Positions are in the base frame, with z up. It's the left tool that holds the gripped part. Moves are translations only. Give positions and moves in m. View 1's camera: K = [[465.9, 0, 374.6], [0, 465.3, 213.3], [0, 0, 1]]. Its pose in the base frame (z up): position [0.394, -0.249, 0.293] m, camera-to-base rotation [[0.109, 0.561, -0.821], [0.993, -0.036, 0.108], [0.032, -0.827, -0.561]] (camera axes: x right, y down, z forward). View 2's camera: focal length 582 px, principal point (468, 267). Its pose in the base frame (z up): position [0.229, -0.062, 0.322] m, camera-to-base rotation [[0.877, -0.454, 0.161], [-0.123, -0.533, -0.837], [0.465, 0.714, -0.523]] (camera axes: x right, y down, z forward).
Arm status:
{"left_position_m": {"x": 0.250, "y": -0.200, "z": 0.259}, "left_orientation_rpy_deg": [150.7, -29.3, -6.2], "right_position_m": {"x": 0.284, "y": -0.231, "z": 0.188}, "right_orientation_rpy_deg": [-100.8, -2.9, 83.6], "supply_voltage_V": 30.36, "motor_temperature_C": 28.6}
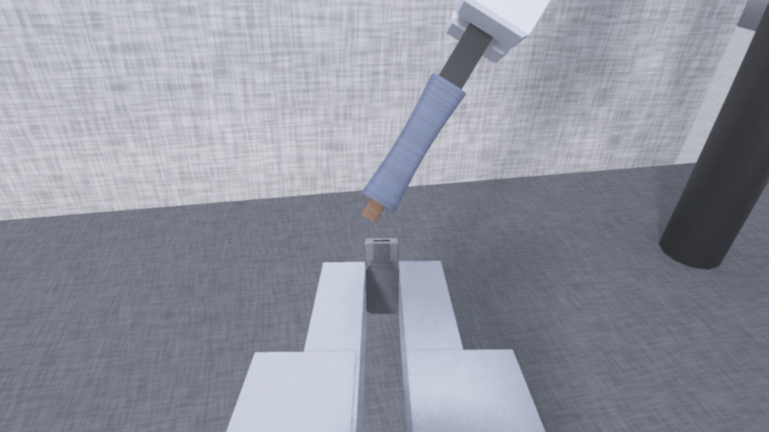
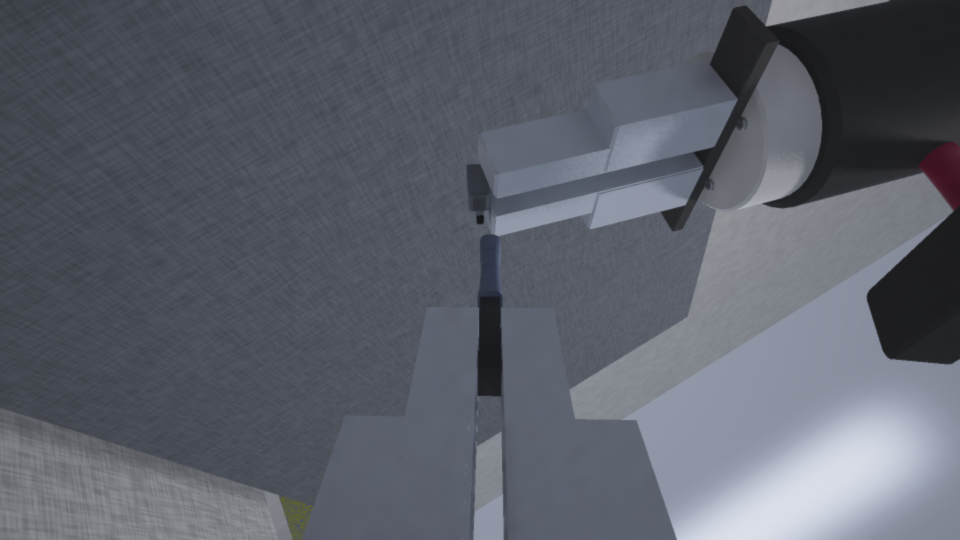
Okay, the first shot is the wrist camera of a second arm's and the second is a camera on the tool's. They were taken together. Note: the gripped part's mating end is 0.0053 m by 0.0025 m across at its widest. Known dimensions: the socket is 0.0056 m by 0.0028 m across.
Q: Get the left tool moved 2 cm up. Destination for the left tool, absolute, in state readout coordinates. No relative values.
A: {"x": 0.250, "y": -0.200, "z": 0.279}
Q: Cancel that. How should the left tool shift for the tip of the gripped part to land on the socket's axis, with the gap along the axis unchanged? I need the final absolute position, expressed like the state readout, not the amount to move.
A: {"x": 0.248, "y": -0.196, "z": 0.258}
